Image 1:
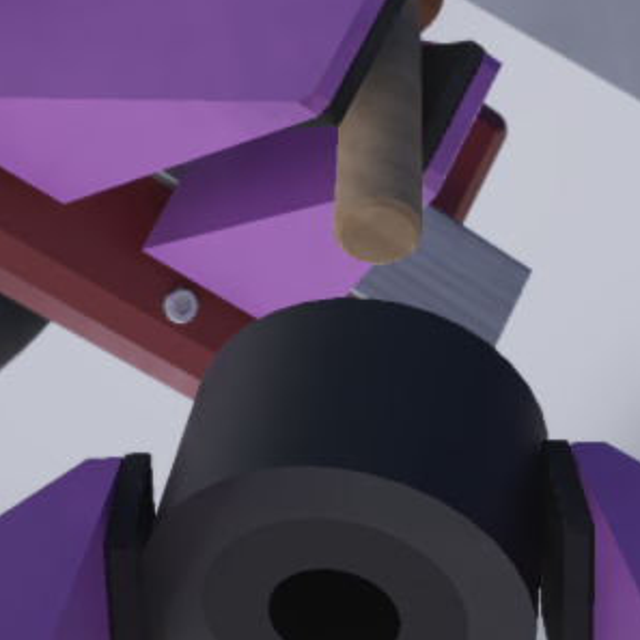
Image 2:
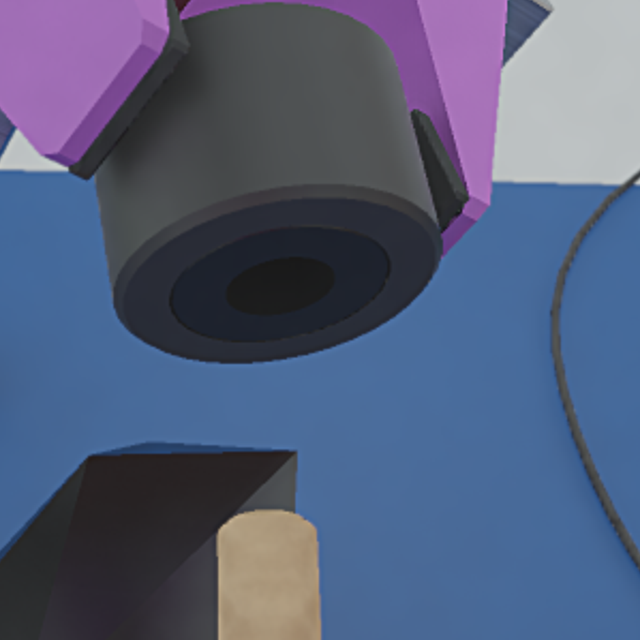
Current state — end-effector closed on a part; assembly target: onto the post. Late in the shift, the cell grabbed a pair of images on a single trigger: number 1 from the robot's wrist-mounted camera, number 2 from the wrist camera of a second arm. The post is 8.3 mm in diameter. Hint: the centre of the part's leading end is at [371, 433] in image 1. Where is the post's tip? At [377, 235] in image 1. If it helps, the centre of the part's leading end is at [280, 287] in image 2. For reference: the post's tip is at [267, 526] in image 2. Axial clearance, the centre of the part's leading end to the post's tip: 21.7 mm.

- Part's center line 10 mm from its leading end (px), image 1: [353, 520]
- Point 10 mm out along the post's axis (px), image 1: [375, 310]
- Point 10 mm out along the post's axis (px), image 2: [264, 418]
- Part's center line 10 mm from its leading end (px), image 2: [261, 193]
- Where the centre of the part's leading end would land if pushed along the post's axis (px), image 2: [287, 514]
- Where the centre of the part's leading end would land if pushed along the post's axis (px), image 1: [375, 259]

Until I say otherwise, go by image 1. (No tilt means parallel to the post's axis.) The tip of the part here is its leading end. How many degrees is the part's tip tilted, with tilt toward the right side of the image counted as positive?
6.9°

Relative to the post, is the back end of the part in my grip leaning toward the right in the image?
No

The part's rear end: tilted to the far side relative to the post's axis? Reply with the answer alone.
No

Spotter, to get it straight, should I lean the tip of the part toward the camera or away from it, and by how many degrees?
Toward the camera, 4.8°

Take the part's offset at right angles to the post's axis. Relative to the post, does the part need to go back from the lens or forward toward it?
Forward toward the lens, 3 mm.

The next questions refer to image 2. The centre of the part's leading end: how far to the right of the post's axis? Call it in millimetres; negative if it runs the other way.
+2
